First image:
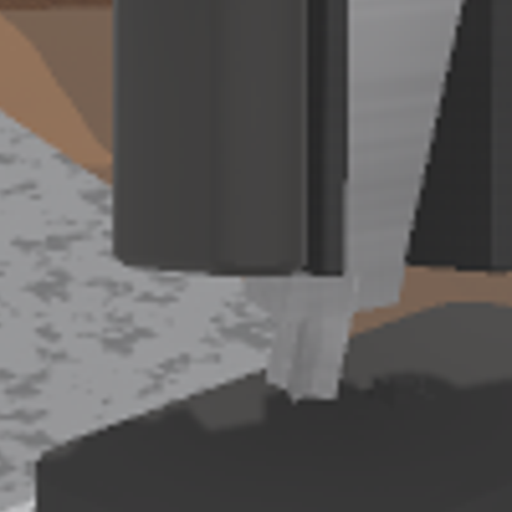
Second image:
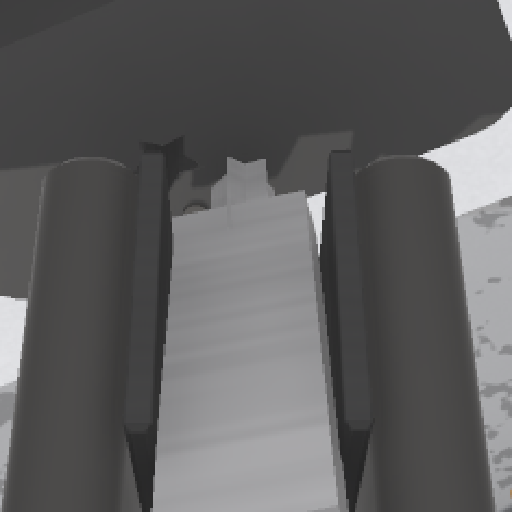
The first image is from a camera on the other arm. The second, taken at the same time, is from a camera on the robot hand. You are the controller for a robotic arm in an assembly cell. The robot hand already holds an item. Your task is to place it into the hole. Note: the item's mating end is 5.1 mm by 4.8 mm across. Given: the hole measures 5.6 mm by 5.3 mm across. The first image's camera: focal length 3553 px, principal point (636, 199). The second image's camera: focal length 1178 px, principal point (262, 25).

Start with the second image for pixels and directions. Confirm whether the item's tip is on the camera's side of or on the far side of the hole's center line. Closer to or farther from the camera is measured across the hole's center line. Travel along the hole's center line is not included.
far side
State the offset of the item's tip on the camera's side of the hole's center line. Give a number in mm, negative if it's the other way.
-2.2
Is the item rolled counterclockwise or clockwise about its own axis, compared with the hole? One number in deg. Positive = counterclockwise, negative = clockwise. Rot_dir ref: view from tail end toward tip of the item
-10
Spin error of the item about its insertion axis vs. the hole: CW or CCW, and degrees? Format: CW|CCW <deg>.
CW 10
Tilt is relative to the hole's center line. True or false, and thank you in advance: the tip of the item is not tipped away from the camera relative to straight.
False
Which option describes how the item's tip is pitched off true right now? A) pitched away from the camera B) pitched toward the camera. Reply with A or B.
A
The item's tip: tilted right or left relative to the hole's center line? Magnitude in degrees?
4° right
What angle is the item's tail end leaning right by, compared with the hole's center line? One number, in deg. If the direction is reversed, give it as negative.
-4
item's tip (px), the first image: (302, 386)
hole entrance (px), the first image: (394, 391)
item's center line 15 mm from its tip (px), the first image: (342, 189)
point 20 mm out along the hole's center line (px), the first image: (414, 117)
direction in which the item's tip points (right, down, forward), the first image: [-0.22, 0.90, 0.37]
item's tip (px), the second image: (243, 178)
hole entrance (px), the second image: (165, 162)
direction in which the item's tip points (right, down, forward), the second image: [-0.03, -0.44, 0.90]
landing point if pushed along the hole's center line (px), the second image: (243, 175)
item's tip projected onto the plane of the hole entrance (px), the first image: (302, 392)
